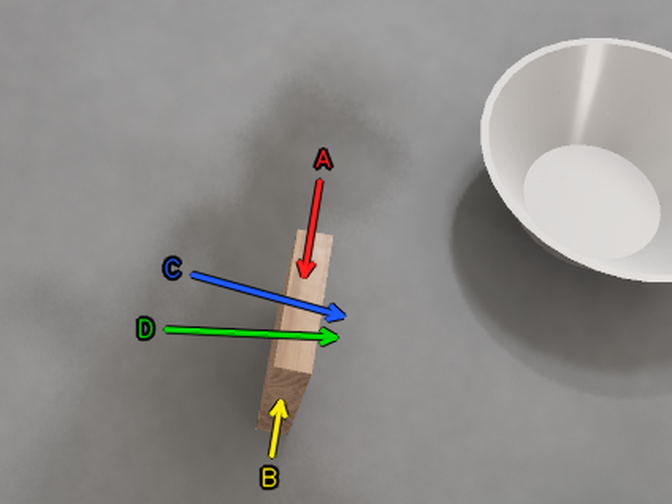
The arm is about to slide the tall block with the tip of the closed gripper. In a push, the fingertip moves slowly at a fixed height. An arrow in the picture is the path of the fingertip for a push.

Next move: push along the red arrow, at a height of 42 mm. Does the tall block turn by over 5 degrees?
No
